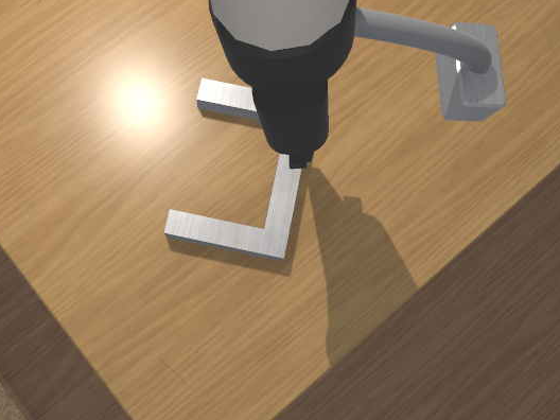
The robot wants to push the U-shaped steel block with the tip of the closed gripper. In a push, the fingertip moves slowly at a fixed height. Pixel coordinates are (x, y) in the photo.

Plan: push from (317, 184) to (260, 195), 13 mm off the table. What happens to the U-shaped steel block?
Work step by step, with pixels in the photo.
In the photo, it goes mostly left.
The center of mass is at (256, 171).
The push's line passes below the center of mass.
Pushing left, below the center of mass, turns it clockwise.
Answer: It slides, and turns clockwise by about 15° (seen from above).
